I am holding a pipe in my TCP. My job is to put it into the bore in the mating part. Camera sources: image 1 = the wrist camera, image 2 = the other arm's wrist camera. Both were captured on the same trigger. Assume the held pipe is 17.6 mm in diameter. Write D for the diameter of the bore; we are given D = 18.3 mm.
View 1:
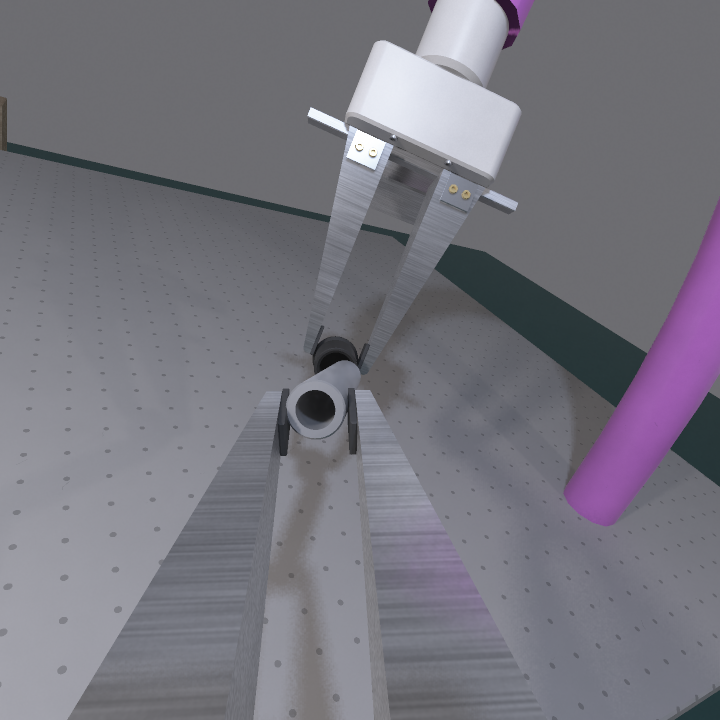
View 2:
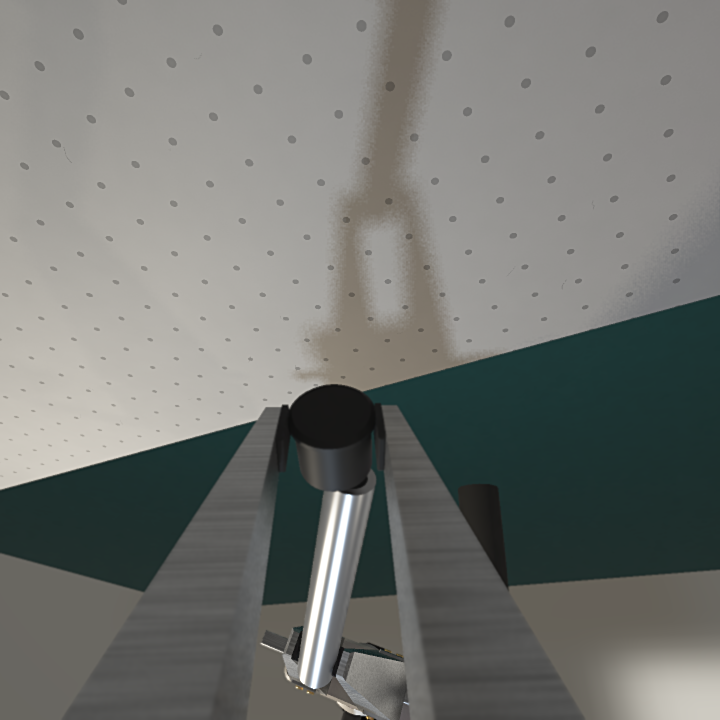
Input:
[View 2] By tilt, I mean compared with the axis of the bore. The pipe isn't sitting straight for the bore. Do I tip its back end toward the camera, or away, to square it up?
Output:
Away
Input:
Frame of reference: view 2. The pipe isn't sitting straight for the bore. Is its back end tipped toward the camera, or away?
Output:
Toward
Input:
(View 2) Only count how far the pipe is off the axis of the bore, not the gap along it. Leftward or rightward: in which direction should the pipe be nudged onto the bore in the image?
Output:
Leftward
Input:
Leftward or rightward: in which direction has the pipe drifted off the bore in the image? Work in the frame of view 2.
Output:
Rightward
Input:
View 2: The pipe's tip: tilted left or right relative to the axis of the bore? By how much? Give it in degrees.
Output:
10.6° right
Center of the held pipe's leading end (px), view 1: (344, 376)
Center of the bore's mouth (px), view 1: (335, 369)
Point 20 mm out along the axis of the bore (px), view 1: (336, 379)
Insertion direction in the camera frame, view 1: [-0.06, -0.26, 0.96]
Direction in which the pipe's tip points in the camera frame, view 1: [0.04, -0.04, 1.00]
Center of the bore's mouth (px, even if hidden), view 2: (335, 461)
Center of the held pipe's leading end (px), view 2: (351, 476)
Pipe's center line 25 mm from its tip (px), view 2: (342, 526)
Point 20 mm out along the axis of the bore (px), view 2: (339, 496)
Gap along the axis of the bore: 8 mm
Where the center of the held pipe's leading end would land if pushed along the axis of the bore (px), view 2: (350, 461)
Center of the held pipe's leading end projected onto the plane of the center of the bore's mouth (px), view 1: (344, 372)
